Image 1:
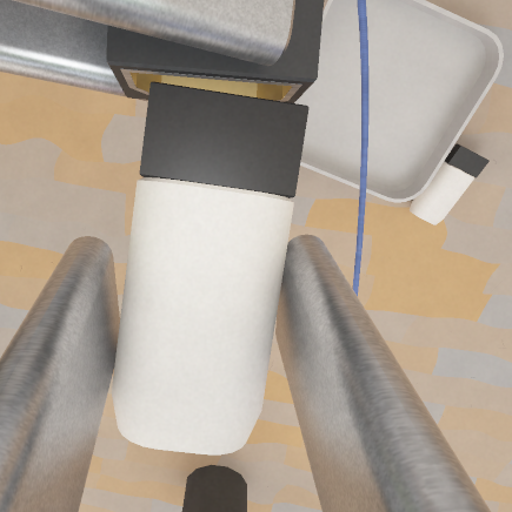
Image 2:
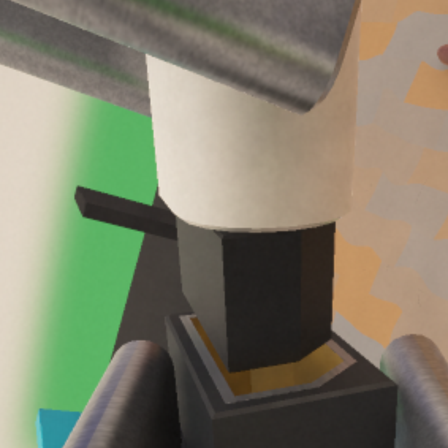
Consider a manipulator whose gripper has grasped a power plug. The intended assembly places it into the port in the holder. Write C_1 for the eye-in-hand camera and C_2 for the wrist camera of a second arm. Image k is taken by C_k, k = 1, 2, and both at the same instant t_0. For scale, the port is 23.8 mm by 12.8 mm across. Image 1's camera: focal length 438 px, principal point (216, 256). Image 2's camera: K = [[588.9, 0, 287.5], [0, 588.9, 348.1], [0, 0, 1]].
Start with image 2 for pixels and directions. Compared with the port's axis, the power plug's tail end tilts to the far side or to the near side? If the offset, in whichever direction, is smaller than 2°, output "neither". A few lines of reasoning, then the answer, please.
If it were straight, the power plug would be seen about 70° from end-on
It's seen about 66° from end-on
Its tail end leans 70 - 66 = 4° to the near side, so its leading end points to the far side
Answer: Near side
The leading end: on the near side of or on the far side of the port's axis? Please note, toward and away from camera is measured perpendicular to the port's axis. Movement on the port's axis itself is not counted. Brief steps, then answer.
Image 2: leading end at (254, 320), port at (263, 342)
Image 1: leading end at (227, 103), port at (210, 91)
Let g be the gap along the axis, d the offset away from image 2's camera, and s the offset to the right in image 2
s ≈ -0.9 mm
In image 2 it looks 2.7 mm out along the axis: 0.93 g + 0.37 d = 2.7
In image 1 it looks 2.9 mm across the axis (right is positive): 0.96 d - 0.29 s = 2.9
Solving: g = 1.8 mm, d = 2.7 mm
Answer: Far side
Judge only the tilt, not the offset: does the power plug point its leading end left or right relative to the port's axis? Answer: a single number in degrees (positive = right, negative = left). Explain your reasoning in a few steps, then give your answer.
Leading end at (254, 320)
20 mm back along its center line: (249, 140)
If it were straight, that would be at (244, 139)
The difference has a component of 4.4 px right
At about 9.7 px/mm, that's 4.4 / 9.7 = 0.5 mm
Its tail end leans asin(0.5 / 20) = 1° that way, so its leading end points left
Answer: -1
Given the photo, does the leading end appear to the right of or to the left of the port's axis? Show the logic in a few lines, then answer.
Leading end at (254, 320), port at (263, 342)
Gap along the axis ≈ 1.8 mm
Pushed straight in, it lands at (255, 334)
Its miss has a component of 8.0 px left
Scale that way ≈ 8.61 px/mm
Offset = 8.0 / 8.61 = 0.9 mm
Answer: Left
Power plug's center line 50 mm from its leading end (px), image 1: (186, 400)
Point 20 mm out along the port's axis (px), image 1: (202, 216)
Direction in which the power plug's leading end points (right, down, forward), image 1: [0.14, -0.99, -0.09]
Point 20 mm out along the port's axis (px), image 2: (254, 159)
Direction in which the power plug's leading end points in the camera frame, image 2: [0.00, 0.90, 0.44]
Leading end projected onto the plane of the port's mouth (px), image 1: (228, 92)
